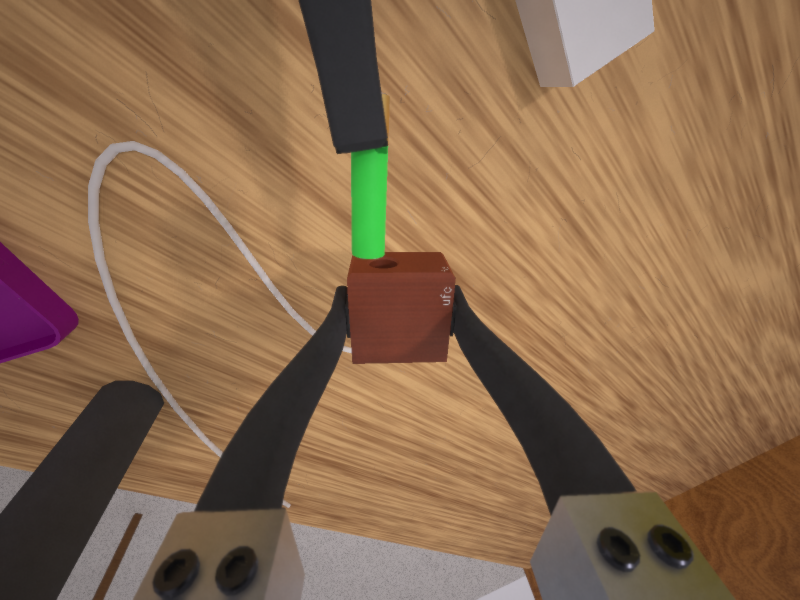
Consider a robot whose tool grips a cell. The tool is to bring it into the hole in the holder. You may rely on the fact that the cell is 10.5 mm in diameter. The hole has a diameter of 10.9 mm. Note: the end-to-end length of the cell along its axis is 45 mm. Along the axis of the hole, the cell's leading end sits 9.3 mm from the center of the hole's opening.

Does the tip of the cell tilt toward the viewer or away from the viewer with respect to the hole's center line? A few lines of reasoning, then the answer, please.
If it were straight, the cell would be seen about 70° from end-on
It's seen about 74° from end-on
Its rear end leans 74 - 70 = 4° away from the viewer, so its tip points toward the viewer
=> toward

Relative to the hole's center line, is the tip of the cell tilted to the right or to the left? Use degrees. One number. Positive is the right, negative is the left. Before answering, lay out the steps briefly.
Tip at x=368, y=254
30 mm back along its center line: x=369, y=152
If it were straight, that would be at x=365, y=152
The difference has a component of 4.4 px to the right
At about 3.58 px/mm, that's 4.4 / 3.58 = 1.2 mm
Its rear end leans asin(1.2 / 30) = 2° that way, so its tip points to the left
=> -2

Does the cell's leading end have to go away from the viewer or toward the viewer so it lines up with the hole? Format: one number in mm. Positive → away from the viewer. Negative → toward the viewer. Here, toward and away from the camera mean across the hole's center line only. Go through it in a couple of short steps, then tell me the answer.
Tip at x=368, y=254, hole at x=383, y=262
Gap along the axis ≈ 9.3 mm
Pushed straight in, it lands at x=369, y=281
Its miss has a component of 18.7 px toward the viewer
Scale that way ≈ 1.07 px/mm
Offset = 18.7 / 1.07 = 17.5 mm
=> 17.5

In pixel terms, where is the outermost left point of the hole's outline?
x=369, y=262

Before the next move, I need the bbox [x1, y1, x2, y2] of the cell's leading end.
[352, 250, 383, 259]

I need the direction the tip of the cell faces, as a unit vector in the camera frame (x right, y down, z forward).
[-0.05, 0.91, 0.41]

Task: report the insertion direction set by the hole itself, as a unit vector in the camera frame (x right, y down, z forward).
[-0.02, 0.89, 0.46]
